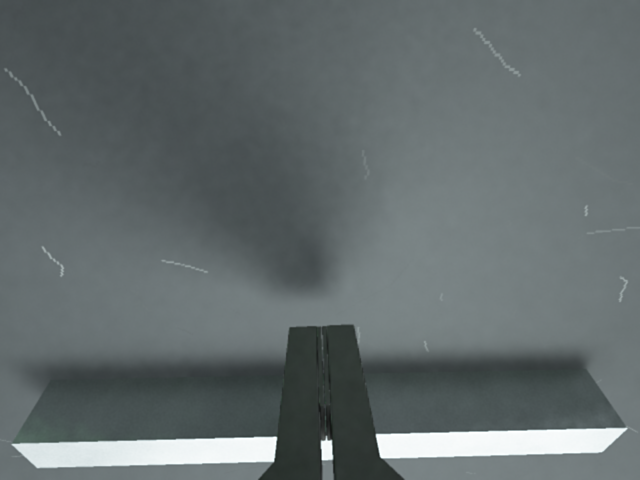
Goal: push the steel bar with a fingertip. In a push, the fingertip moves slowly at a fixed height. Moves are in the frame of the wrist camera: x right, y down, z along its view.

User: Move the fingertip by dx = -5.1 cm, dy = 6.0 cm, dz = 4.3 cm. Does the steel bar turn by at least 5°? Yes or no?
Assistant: Yes

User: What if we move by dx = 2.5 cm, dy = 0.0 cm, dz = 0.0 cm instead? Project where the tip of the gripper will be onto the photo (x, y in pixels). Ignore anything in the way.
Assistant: [399, 345]

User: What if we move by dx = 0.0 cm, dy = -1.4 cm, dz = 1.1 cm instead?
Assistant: [322, 295]

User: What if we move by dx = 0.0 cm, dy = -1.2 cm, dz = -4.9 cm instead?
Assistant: [324, 359]

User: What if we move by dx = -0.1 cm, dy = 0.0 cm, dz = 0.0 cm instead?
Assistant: [319, 345]
